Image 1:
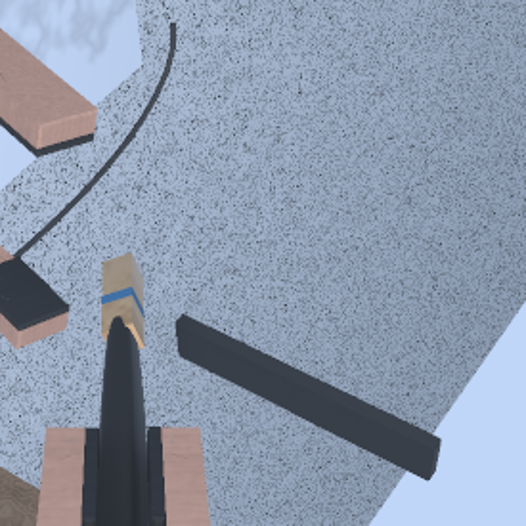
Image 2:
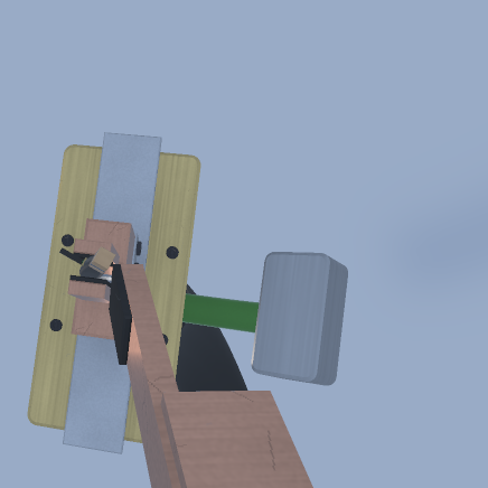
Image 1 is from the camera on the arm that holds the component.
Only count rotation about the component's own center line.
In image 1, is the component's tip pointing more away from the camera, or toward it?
Away
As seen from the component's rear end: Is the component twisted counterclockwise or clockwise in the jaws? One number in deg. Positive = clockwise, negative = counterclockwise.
-21.8
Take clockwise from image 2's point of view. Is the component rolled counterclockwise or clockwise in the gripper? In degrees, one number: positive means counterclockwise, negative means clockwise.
-21.8
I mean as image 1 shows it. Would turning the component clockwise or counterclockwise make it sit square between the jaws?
Clockwise
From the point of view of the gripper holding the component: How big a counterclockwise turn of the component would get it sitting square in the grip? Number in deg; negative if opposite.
-21.8
